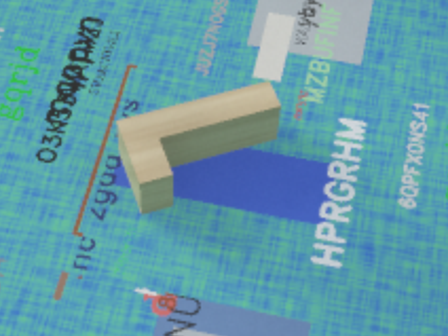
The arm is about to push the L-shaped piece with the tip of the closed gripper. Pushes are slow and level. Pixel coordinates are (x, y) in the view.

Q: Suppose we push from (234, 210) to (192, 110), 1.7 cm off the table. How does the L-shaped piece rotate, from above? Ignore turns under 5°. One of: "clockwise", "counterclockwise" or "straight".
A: counterclockwise
